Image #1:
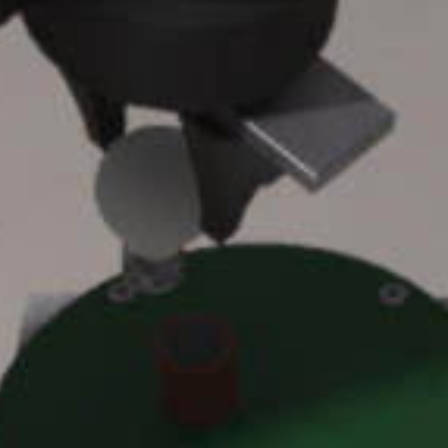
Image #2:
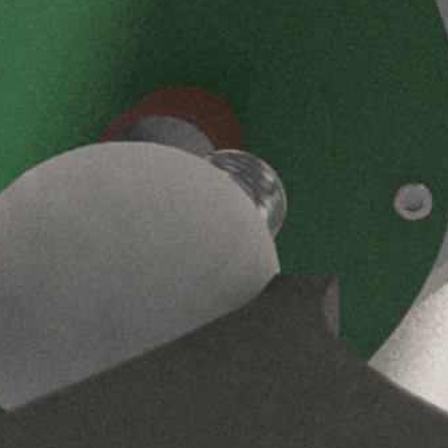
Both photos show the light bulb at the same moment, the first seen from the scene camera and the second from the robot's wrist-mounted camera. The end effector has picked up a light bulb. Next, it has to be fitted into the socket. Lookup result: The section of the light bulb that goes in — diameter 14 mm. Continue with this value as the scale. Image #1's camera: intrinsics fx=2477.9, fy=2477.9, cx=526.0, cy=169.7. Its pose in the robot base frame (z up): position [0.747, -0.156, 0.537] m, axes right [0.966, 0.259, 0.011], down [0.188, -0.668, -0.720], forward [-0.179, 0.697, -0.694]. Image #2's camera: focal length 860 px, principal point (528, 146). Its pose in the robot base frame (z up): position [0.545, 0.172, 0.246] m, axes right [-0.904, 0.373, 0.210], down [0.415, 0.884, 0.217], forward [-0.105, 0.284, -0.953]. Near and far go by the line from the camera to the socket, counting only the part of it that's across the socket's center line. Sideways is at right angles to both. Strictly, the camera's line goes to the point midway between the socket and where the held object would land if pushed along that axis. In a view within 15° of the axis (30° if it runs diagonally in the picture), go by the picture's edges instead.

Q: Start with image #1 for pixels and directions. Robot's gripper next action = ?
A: Swing the light bulb's tail end 7° left and 10° away from the camera, pivoting on its leading end. Shift the light bulb 7.1 mm right and 9.2 mm toward the camera. Then slide it straight in.
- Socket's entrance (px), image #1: (193, 342)
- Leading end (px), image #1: (152, 270)
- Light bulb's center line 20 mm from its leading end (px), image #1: (156, 217)
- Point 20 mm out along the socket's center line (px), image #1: (186, 281)
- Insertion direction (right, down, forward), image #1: [-0.01, 0.72, 0.69]
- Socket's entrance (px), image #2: (161, 169)
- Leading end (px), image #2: (234, 200)
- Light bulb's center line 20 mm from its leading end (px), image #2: (172, 250)
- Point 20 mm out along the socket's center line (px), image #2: (129, 209)
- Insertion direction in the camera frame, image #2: [-0.21, -0.22, 0.95]
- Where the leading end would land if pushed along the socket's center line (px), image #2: (247, 170)
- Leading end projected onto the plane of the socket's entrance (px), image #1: (158, 317)
